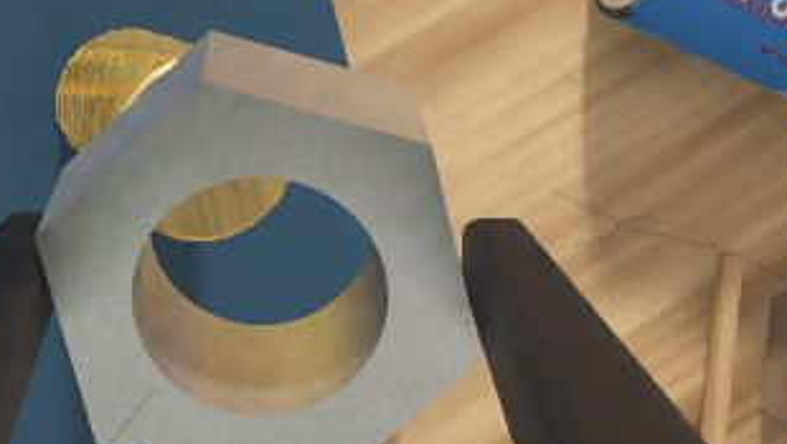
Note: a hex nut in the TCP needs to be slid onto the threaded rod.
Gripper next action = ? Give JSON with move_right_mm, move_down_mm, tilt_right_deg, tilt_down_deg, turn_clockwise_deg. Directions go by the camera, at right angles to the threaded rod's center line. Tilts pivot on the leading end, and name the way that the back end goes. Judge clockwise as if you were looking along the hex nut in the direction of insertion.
{"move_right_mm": -1.3, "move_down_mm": -4.2, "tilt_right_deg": 14, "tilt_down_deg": -11, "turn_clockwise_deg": 0}

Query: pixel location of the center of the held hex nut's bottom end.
(260, 221)

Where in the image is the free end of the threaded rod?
(205, 149)

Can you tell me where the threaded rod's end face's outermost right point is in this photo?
(290, 146)

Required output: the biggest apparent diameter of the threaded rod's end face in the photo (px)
177 px

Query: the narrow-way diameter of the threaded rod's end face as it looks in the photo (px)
170 px

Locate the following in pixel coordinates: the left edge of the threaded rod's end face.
(118, 152)

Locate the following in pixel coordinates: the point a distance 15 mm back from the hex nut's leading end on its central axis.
(259, 288)

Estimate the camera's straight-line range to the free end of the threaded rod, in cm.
15.1 cm

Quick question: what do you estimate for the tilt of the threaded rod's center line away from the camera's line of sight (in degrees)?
13.9°

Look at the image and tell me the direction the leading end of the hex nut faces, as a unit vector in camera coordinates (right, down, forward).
[0.02, -0.22, 0.97]

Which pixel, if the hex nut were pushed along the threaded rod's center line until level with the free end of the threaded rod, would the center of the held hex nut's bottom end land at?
(217, 189)

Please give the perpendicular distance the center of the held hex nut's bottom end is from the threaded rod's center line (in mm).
4.4 mm

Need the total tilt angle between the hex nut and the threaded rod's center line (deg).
17.6°
